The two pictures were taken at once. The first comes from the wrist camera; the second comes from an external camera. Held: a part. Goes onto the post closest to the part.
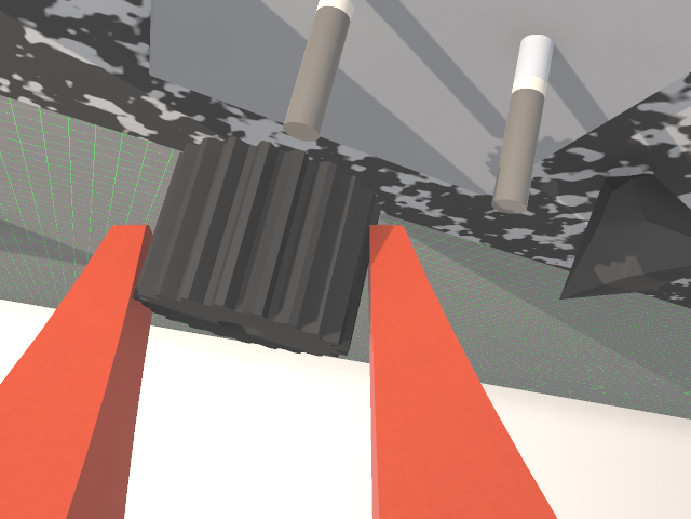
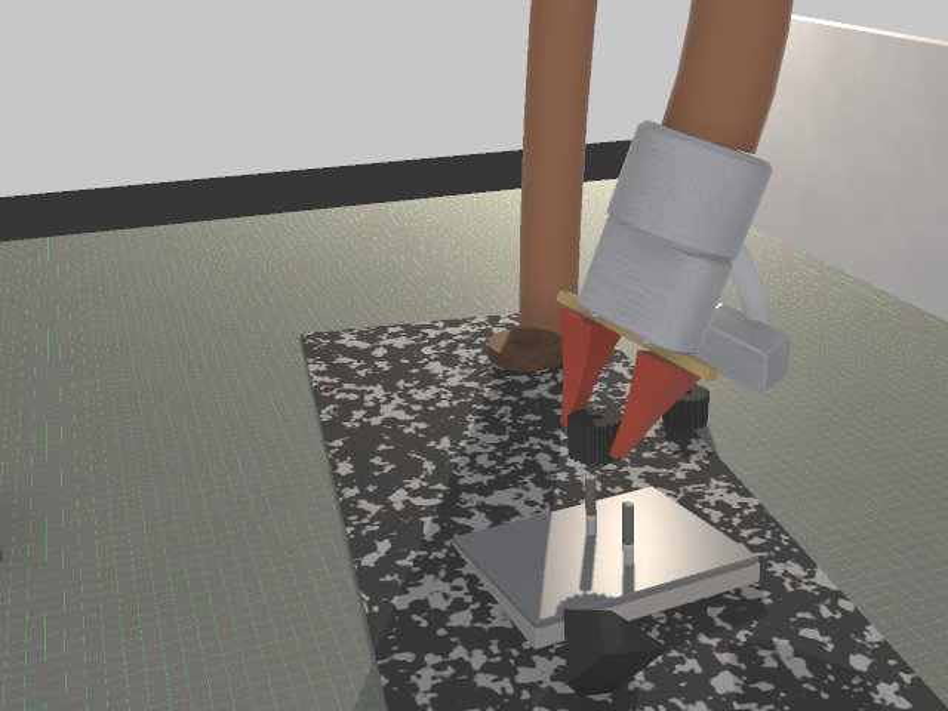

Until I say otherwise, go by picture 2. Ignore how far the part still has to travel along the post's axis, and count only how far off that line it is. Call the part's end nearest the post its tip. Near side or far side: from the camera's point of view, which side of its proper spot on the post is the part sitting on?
Far side
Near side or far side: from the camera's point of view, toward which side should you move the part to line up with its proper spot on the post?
Near side
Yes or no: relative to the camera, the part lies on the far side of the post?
Yes
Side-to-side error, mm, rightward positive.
3 mm
